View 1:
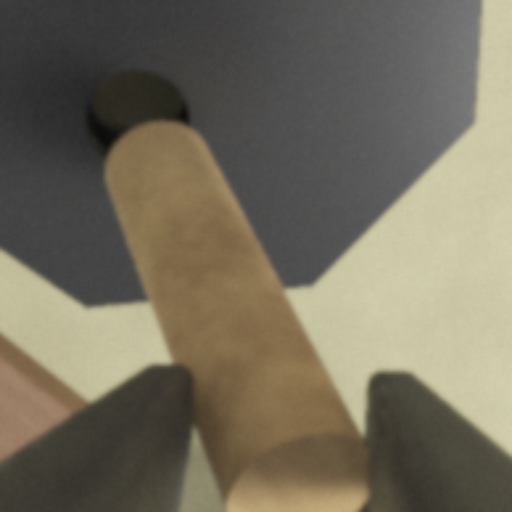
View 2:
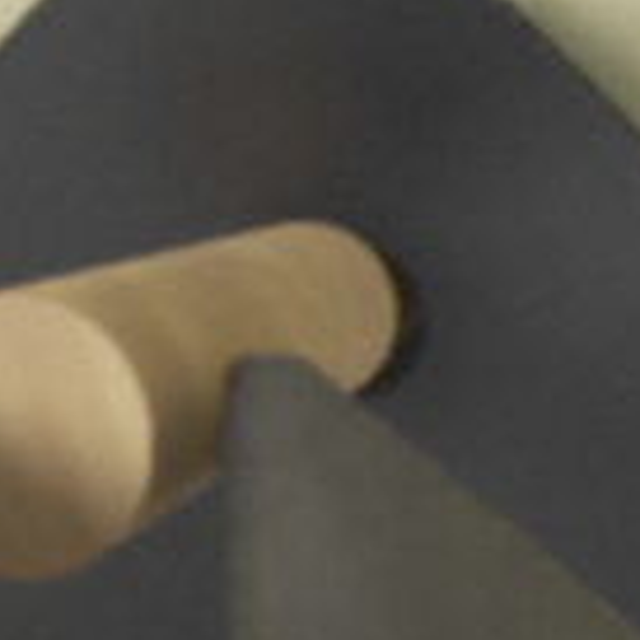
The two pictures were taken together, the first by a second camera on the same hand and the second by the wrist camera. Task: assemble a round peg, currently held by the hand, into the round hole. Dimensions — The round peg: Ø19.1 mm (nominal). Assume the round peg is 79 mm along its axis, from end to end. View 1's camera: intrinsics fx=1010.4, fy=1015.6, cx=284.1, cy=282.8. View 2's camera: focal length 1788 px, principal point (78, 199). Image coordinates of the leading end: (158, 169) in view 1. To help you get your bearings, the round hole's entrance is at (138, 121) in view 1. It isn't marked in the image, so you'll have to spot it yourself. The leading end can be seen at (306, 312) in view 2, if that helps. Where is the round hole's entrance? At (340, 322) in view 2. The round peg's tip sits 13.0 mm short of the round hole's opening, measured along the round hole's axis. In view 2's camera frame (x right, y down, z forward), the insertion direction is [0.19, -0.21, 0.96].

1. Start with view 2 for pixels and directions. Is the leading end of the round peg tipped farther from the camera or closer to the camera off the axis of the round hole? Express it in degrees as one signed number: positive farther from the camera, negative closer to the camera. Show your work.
Leading end at (306, 312)
50 mm back along its center line: (156, 376)
If it were straight, that would be at (264, 479)
The difference has a component of 69.3 px closer to the camera
At about 11.62 px/mm, that's 69.3 / 11.62 = 6.0 mm
Its tail end leans asin(6.0 / 50) = 7° that way, so its leading end points farther from the camera
=> 7
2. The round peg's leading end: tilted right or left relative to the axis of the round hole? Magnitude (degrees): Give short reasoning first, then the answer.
Leading end at (306, 312)
50 mm back along its center line: (156, 376)
If it were straight, that would be at (264, 479)
The difference has a component of 127.2 px left
At about 12.37 px/mm, that's 127.2 / 12.37 = 10.3 mm
Its tail end leans asin(10.3 / 50) = 12° that way, so its leading end points right
=> 12° right
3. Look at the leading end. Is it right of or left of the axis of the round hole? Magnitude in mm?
3.9 mm left
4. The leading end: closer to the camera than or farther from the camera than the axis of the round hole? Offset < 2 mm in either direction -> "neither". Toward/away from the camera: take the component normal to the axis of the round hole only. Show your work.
View 2: leading end at (306, 312), round hole at (340, 322)
View 1: leading end at (158, 169), round hole at (138, 121)
Let g be the gap along the axis, d the offset away from view 2's camera, and s the offset to the right in view 2
s ≈ -3.9 mm
In view 2 it looks -0.4 mm out along the axis: 0.28 g + 0.96 d + 0.03 s = -0.4
In view 1 it looks 8.5 mm out along the axis: 0.32 g - 0.94 d - 0.13 s = 8.5
Solving: g = 13.0 mm, d = -4.1 mm
=> Closer
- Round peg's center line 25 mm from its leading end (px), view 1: (192, 245)
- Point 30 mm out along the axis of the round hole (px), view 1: (140, 181)
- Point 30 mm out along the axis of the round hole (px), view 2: (324, 406)
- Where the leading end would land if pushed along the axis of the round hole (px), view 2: (314, 281)
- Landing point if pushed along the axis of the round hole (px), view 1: (156, 144)
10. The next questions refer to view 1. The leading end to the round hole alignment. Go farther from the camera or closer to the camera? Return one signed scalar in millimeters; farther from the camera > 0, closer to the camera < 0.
-4.7
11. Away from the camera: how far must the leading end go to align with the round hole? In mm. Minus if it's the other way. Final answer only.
-4.7
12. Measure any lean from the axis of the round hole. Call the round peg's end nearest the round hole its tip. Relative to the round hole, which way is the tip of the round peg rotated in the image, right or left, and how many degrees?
Left, 11 degrees
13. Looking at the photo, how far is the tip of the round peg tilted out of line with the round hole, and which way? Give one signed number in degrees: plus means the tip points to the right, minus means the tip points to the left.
-11°
